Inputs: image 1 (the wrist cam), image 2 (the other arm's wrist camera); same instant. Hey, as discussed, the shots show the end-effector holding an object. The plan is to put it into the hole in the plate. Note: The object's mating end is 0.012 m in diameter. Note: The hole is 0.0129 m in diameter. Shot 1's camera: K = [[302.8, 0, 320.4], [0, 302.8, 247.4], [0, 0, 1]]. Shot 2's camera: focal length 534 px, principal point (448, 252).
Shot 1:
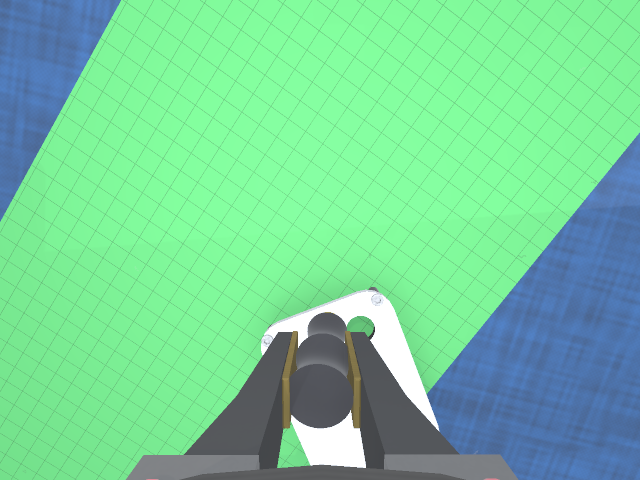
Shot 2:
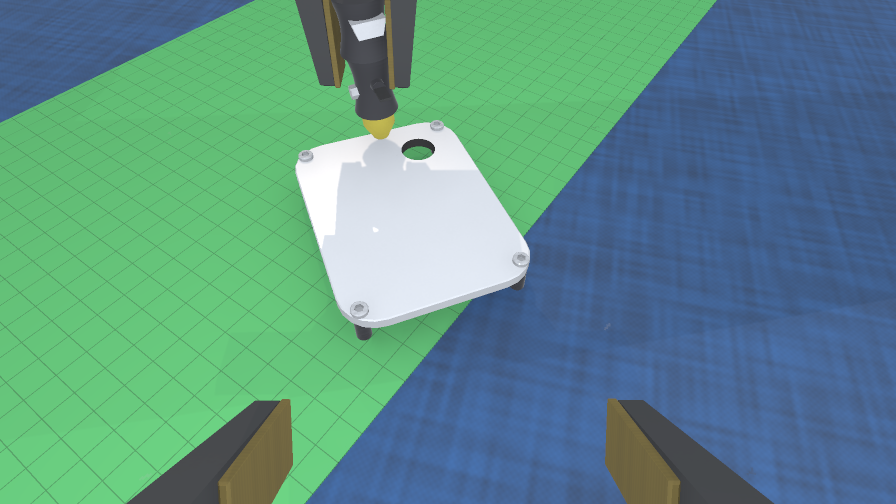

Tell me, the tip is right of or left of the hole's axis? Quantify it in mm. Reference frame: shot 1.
13 mm left
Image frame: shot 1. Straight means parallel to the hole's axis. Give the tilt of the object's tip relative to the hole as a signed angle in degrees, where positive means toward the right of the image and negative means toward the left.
+3°
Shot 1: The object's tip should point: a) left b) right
a
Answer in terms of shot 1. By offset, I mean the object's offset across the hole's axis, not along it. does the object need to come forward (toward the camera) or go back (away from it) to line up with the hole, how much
back, 7 mm
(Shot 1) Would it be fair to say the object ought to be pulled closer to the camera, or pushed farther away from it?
pushed
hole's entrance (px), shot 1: (360, 329)
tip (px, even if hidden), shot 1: (328, 320)
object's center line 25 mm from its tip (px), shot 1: (325, 345)
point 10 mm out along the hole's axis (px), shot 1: (363, 339)
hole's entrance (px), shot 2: (418, 149)
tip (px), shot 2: (381, 134)
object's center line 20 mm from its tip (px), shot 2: (373, 89)
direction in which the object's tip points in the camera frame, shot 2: [0.04, 0.65, 0.76]
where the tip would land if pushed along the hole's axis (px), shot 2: (381, 140)
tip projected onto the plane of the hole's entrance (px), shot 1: (328, 318)
